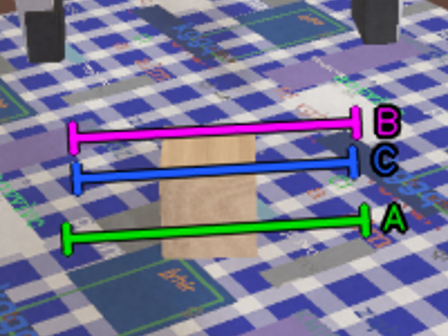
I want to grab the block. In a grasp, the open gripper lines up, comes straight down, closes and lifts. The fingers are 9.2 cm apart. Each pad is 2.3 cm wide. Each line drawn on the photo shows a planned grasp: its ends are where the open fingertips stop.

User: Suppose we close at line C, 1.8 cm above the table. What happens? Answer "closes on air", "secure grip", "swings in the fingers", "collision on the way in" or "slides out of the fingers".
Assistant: secure grip
